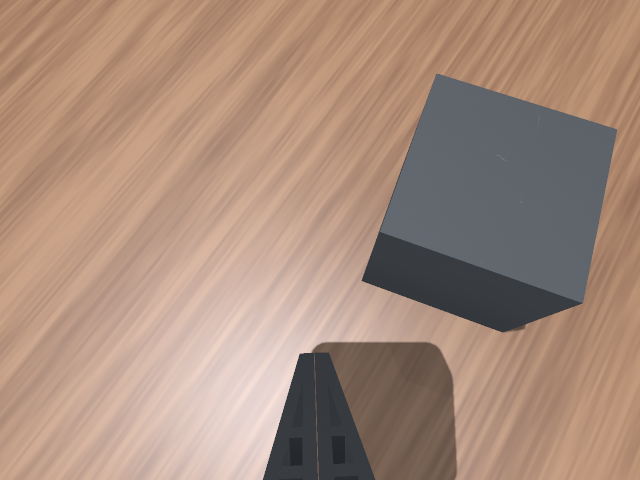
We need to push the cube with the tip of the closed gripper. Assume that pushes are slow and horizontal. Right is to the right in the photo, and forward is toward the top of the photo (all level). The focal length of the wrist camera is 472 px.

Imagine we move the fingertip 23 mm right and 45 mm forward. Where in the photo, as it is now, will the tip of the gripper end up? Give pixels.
(391, 217)

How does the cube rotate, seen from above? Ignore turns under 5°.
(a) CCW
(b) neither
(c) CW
c
